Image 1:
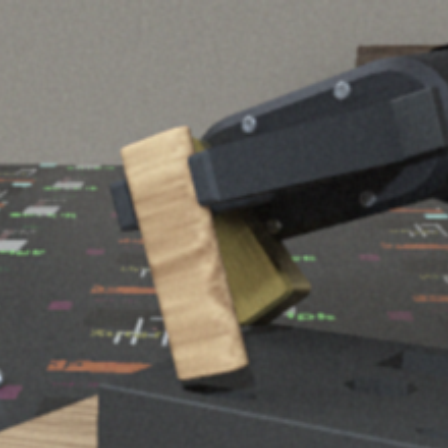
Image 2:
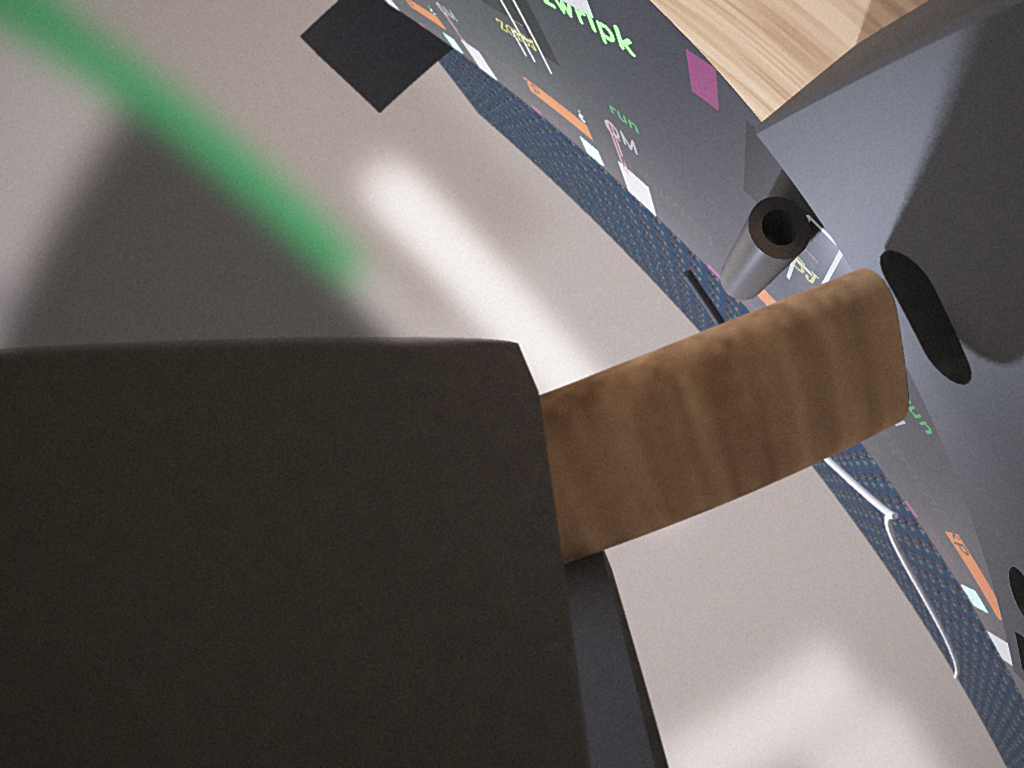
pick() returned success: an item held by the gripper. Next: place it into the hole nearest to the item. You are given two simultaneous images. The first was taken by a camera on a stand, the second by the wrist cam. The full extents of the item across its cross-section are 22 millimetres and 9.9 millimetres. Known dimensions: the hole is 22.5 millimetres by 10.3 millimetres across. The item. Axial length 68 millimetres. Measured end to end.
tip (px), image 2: (885, 345)
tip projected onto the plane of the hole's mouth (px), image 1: (212, 394)
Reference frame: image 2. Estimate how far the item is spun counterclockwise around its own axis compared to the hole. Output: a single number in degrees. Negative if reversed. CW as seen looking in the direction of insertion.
-4
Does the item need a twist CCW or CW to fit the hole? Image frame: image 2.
It needs a 4° twist CCW.
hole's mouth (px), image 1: (218, 392)
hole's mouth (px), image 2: (927, 320)
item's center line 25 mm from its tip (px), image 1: (191, 287)
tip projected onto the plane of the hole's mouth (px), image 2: (913, 316)
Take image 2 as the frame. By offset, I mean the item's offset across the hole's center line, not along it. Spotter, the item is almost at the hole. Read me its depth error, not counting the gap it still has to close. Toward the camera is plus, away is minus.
-2.6 mm
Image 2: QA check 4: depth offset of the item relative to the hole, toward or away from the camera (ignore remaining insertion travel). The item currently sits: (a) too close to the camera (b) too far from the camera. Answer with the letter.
b
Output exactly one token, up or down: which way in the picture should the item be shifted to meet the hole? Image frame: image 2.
down
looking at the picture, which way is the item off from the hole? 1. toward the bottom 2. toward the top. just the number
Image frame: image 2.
2
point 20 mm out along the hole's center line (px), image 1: (222, 323)
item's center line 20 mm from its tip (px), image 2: (760, 401)
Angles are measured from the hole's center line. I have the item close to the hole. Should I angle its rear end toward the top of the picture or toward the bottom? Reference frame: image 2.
Bottom
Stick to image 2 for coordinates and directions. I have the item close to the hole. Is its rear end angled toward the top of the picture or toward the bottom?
Top
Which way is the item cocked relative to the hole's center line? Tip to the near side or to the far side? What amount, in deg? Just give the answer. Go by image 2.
10 deg to the far side
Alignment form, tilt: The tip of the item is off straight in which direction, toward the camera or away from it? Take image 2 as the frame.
The tip is off straight by 10° away from the camera.
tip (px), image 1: (213, 372)
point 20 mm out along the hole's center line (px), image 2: (828, 421)
